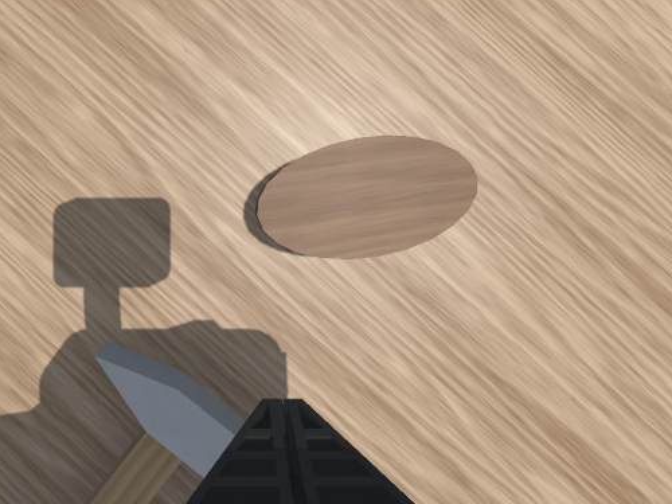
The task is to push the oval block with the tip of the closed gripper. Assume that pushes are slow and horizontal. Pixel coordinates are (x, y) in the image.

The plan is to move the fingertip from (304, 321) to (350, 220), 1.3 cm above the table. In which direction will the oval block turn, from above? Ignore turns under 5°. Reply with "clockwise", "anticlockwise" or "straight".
straight
